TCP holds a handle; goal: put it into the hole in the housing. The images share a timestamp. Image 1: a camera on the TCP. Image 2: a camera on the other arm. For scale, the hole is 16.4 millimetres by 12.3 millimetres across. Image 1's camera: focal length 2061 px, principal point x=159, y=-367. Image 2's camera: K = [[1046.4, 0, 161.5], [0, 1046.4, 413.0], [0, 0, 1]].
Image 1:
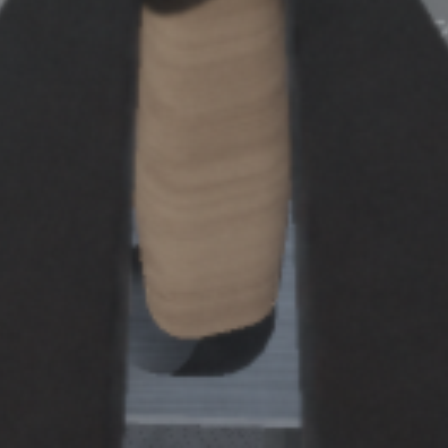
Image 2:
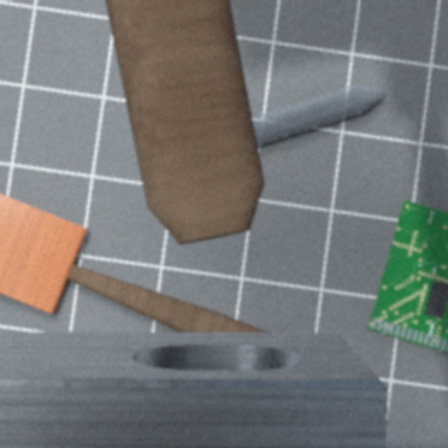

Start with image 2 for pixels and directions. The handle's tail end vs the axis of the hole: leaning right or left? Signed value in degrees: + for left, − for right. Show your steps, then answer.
Leading end at x=214, y=237
10 mm back along its center line: x=193, y=132
If it were straight, that would be at x=216, y=129
The difference has a component of 23.0 px left
At about 10.63 px/mm, that's 23.0 / 10.63 = 2.2 mm
Its tail end leans asin(2.2 / 10) = 13° that way, so its leading end points right
Answer: 13
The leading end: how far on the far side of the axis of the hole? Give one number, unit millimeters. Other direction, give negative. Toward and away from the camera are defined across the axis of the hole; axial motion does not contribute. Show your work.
Leading end at x=214, y=237, hole at x=215, y=357
Gap along the axis ≈ 11.7 mm
Pushed straight in, it lands at x=212, y=356
Its miss has a component of 0.3 px to the far side
Scale that way ≈ 2.08 px/mm
Offset = 0.3 / 2.08 = 0.1 mm
Answer: 0.1
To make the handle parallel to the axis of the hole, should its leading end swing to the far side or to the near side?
Far side
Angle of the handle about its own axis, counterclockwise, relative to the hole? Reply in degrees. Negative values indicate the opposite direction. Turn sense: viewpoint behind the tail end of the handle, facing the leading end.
13
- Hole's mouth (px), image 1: x=190, y=305
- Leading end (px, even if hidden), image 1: x=213, y=298
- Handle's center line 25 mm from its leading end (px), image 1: x=213, y=227
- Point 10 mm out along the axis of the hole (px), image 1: x=213, y=301
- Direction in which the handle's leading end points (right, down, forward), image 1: [0.02, 0.50, 0.87]
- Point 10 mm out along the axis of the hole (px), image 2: x=218, y=255
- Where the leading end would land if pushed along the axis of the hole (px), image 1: x=186, y=304
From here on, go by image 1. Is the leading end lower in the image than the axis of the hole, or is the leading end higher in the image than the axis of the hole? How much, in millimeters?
0.2 mm higher
